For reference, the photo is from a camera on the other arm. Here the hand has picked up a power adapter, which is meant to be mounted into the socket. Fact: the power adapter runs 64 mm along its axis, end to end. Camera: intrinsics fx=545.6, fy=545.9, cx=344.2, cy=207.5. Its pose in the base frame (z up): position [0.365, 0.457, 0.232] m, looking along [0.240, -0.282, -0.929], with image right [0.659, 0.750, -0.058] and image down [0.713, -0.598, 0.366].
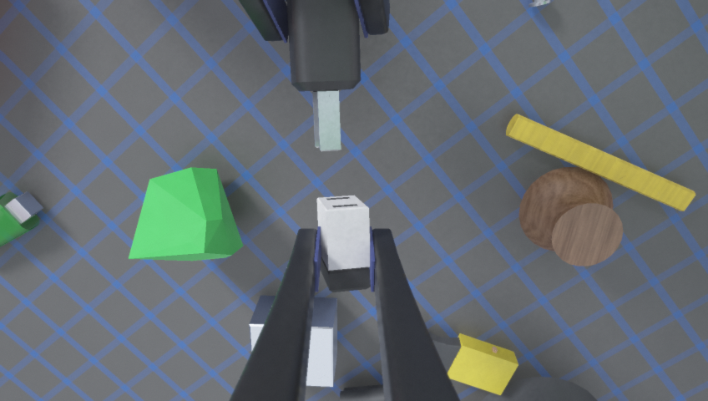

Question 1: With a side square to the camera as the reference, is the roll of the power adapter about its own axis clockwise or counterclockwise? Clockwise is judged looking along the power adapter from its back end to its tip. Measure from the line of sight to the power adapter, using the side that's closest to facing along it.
counterclockwise
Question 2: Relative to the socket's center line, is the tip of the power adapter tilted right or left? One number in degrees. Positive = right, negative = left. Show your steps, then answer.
Tip at [327, 148]
30 mm back along its center line: [323, 49]
If it were straight, that would be at [323, 49]
The difference has a component of 0.0 px left
At about 3.32 px/mm, that's 0.0 / 3.32 = 0.0 mm
Its back end leans asin(0.0 / 30) = 0° that way
So: 0
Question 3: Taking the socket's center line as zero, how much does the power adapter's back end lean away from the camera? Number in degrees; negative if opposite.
0
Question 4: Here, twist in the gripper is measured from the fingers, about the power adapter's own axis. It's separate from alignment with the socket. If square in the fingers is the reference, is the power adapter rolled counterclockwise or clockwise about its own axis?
counterclockwise
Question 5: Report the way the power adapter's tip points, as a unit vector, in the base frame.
[0.77, -0.62, 0.17]
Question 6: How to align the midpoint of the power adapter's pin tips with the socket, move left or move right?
right
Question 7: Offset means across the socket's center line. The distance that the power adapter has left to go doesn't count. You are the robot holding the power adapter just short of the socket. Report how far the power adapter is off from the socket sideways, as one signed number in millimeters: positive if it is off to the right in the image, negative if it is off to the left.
-3.8 mm
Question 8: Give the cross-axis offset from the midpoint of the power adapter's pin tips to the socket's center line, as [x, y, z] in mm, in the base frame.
[2.4, 2.8, -0.8]
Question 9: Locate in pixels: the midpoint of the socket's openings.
[341, 201]
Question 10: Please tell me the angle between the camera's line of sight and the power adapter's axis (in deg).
85 degrees
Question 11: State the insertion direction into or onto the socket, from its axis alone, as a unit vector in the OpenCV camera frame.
[0.04, 0.98, 0.20]
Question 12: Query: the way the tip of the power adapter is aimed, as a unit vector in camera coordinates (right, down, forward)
[0.04, 0.98, 0.20]
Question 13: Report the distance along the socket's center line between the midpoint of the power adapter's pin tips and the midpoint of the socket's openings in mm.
17.1 mm
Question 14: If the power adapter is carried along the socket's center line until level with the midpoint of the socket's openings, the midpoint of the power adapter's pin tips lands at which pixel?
[329, 202]
